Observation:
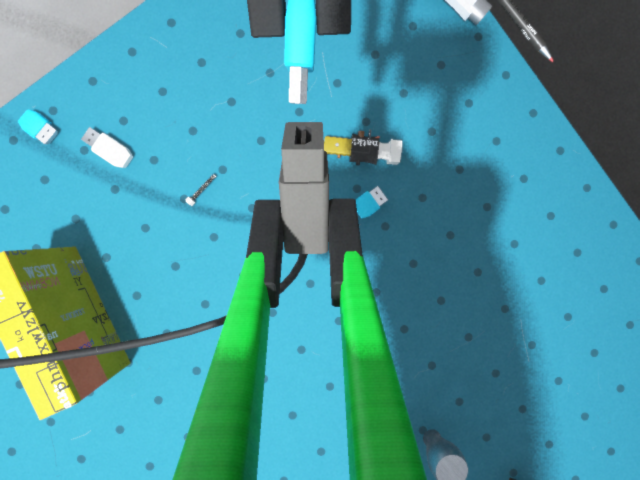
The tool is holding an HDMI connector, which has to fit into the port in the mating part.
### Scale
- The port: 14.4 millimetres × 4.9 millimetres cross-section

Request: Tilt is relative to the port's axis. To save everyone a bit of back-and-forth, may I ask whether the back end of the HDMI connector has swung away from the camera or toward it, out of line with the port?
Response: Away
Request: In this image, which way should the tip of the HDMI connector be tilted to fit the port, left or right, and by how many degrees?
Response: Right, 5 degrees
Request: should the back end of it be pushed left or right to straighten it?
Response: left
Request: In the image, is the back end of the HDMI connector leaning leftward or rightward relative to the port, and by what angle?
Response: Rightward, 5°
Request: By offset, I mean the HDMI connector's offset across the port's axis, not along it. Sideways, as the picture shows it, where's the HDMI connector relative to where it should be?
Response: Too far left
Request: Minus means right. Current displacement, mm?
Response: 1.1 mm
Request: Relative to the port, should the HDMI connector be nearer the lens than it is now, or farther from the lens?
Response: Nearer
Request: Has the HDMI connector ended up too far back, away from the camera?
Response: Yes
